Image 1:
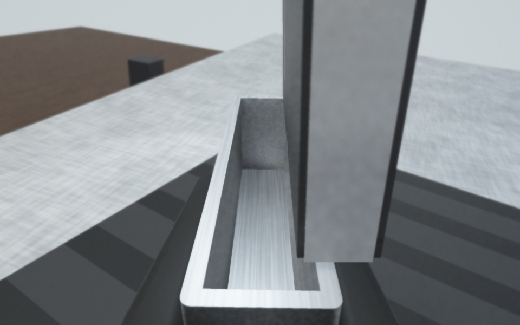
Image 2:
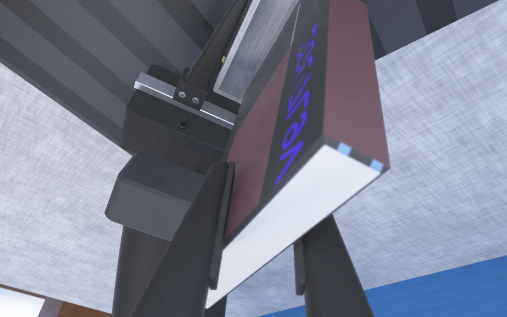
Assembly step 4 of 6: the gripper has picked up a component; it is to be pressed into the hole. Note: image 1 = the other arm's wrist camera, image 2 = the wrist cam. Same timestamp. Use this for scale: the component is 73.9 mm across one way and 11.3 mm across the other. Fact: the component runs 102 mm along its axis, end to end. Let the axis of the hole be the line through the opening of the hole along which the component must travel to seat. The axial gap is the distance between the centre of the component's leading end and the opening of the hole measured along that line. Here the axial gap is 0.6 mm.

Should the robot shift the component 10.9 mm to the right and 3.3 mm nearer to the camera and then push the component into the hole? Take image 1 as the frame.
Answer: No. That move goes the wrong way. Swing the component's back end 2° to the right, pivoting on its leading end. Move the component 10.9 mm to the left and 3.3 mm nearer to the camera. Then guide it straight in.
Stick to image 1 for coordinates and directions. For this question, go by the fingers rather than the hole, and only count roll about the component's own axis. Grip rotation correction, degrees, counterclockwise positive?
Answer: +25°
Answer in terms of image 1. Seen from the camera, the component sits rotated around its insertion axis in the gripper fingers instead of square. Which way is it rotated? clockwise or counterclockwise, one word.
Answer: clockwise
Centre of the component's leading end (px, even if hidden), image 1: (311, 145)
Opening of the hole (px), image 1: (263, 152)
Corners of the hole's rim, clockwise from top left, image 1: (240, 97), (287, 98), (320, 291), (202, 288)
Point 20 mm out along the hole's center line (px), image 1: (264, 62)
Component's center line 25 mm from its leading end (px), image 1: (316, 31)
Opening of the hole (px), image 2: (266, 30)
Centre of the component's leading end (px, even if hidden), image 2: (291, 38)
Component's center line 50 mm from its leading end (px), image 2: (276, 109)
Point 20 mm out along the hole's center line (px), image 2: (260, 54)
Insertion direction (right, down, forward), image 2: [0.14, -0.72, 0.68]
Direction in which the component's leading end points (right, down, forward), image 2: [0.18, -0.70, 0.69]
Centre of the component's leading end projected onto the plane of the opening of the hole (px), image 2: (292, 37)
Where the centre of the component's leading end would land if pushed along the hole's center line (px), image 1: (311, 148)
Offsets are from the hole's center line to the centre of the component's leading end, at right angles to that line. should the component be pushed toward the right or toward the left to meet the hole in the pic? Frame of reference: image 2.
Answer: toward the left
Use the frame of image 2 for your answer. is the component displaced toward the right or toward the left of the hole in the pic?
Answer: toward the right
